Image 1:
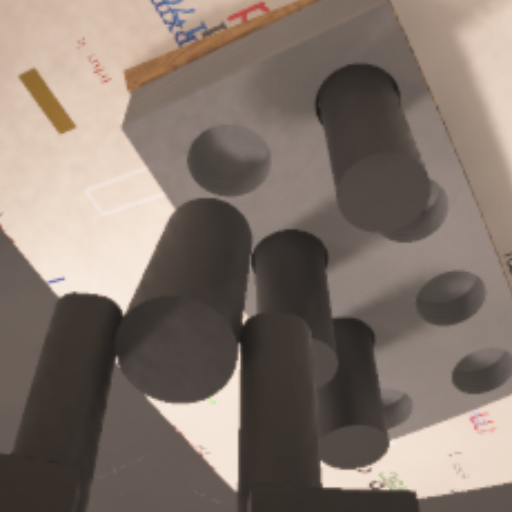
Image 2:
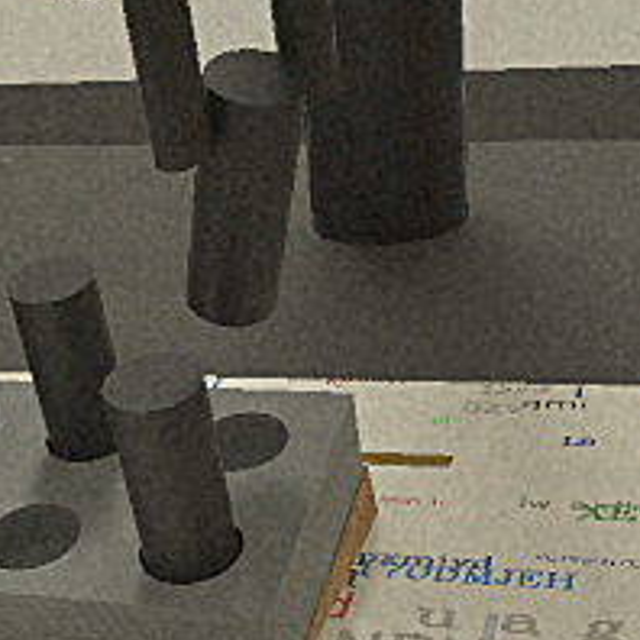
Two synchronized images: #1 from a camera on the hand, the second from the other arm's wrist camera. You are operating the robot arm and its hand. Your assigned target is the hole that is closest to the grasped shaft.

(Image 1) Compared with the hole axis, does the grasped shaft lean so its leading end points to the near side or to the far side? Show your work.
Leading end at (207, 240)
50 mm back along its center line: (177, 344)
If it were straight, that would be at (195, 413)
The difference has a component of 57.7 px to the near side
At about 4.13 px/mm, that's 57.7 / 4.13 = 14.0 mm
Its rear end leans asin(14.0 / 50) = 16° that way, so its leading end points to the far side
=> far side

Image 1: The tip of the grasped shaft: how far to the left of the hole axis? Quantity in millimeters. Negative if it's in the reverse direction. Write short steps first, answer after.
Leading end at (207, 240), hole at (229, 161)
Gap along the axis ≈ 35.7 mm
Pushed straight in, it lands at (213, 158)
Its miss has a component of 15.9 px left
Scale that way ≈ 3.88 px/mm
Offset = 15.9 / 3.88 = 4.1 mm
=> 4.1

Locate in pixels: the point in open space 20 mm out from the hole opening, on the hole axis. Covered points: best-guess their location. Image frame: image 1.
(227, 204)

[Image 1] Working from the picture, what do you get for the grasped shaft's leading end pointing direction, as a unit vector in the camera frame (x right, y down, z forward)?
[0.09, -0.18, 0.98]

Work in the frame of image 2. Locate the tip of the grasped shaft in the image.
(231, 297)

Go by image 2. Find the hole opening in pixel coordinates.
(240, 441)

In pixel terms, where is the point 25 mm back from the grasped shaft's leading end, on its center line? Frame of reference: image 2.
(242, 199)

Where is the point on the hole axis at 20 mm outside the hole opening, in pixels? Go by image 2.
(226, 366)

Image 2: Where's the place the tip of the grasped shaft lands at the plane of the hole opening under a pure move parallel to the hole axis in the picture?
(256, 433)

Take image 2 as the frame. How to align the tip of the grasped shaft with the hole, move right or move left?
left

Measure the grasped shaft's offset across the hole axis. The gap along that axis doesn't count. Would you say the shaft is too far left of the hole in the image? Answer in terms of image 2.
No
